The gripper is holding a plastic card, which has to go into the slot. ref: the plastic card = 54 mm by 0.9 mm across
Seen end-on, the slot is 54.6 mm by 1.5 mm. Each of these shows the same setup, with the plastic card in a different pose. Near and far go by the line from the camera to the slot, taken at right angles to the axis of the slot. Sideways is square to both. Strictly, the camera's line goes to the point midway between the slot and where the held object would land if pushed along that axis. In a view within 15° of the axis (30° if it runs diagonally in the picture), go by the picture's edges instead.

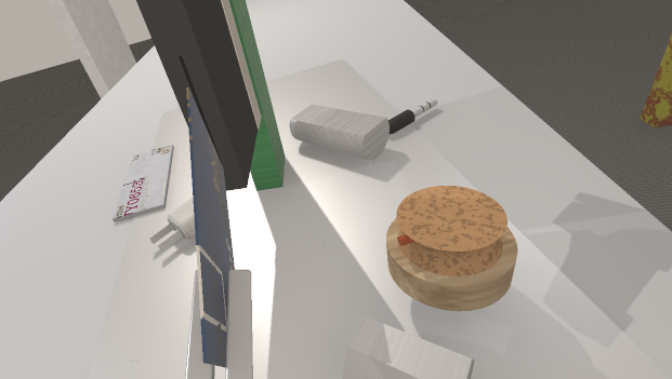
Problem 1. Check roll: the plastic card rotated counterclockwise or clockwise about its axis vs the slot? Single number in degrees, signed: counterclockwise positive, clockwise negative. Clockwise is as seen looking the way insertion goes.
-6

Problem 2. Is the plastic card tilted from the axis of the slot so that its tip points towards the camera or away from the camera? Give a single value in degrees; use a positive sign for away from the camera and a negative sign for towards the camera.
-16

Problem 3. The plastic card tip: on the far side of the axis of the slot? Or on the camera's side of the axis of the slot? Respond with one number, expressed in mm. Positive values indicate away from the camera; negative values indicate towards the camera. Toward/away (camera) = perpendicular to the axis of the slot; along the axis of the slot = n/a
-4.8

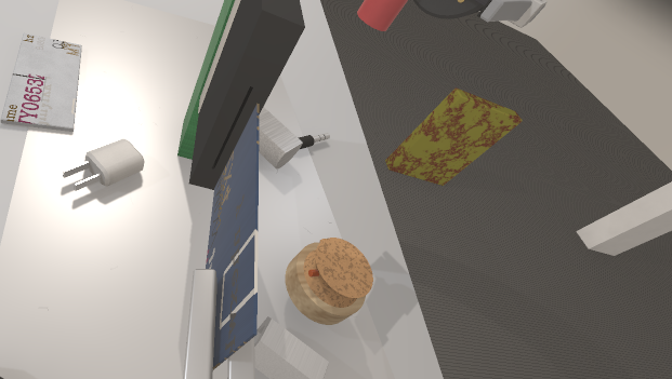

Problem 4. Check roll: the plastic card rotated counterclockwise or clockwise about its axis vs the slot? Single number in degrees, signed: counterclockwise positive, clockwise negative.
0

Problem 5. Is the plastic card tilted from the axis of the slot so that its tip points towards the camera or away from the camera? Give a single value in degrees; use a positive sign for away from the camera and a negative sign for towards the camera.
0

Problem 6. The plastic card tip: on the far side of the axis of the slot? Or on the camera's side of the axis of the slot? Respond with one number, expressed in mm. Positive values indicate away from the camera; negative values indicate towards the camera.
-6.9

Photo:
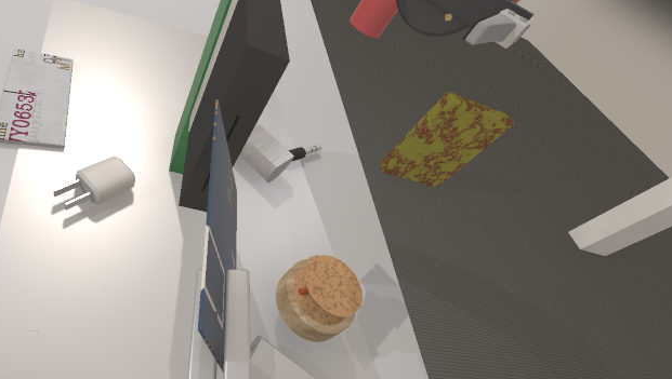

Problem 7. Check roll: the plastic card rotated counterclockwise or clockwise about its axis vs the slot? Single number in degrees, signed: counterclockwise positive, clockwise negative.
28

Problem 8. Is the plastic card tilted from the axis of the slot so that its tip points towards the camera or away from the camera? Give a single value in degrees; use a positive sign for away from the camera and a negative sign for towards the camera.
0

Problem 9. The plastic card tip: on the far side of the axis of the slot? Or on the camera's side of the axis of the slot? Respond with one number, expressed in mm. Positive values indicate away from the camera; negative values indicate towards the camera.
-16.0

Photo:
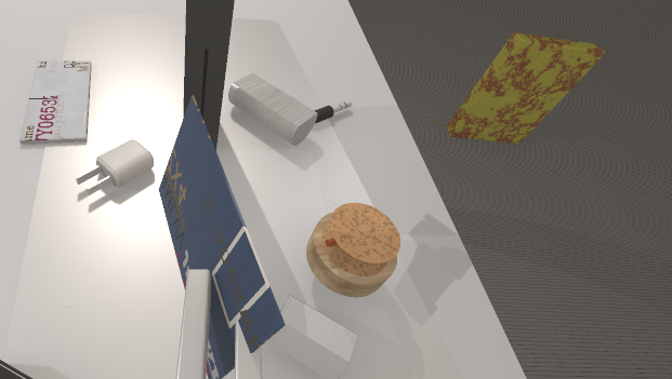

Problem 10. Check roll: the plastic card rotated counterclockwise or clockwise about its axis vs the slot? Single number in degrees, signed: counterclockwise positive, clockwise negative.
-14

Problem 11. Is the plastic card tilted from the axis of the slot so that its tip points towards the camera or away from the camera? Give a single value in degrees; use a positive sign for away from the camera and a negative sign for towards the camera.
-1

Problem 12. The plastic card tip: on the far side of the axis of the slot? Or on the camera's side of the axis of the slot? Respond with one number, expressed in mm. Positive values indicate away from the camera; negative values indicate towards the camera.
3.0

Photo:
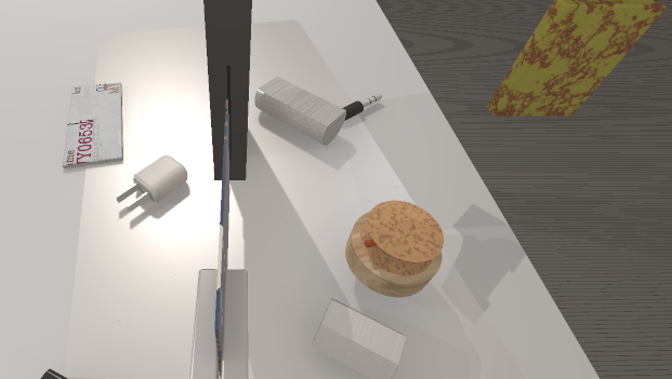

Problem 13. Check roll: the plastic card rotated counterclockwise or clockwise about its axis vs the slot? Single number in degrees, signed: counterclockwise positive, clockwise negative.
0

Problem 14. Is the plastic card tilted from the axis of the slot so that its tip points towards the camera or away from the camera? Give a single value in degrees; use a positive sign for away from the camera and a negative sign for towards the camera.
0

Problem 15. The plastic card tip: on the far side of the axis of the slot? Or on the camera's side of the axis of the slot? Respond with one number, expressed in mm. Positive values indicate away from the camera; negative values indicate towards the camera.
0.0

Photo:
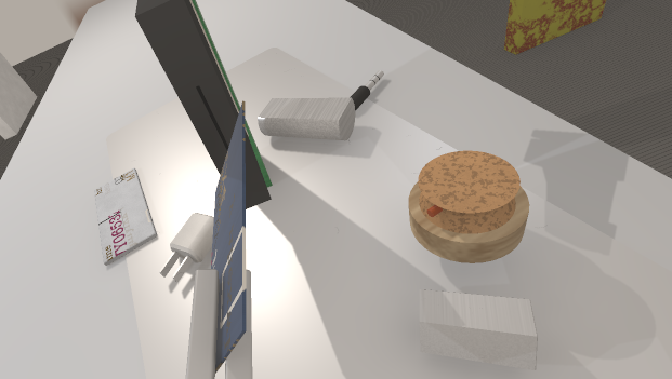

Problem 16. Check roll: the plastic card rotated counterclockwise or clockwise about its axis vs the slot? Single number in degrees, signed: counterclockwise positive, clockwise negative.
-33

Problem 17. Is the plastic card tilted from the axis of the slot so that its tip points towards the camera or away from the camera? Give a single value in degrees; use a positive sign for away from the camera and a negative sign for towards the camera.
-8

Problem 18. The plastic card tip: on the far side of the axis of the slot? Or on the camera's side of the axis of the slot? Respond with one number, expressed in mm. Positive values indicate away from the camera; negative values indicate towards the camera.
2.3

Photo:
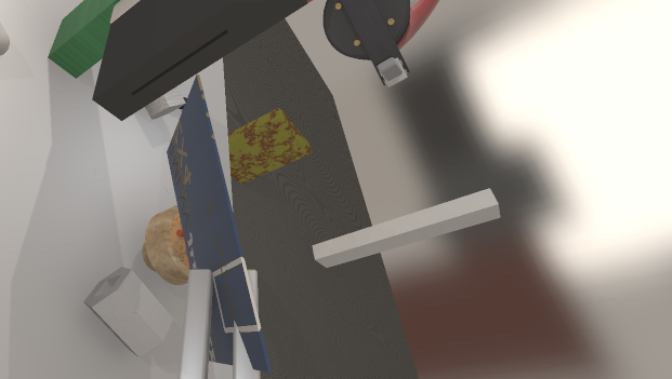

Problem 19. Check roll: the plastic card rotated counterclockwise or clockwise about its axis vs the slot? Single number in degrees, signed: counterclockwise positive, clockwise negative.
38

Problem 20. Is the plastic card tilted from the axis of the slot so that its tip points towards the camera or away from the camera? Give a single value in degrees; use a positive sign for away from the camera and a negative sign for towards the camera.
-15

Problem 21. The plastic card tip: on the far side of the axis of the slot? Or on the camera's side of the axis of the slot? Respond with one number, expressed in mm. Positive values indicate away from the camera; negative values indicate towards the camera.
-2.9
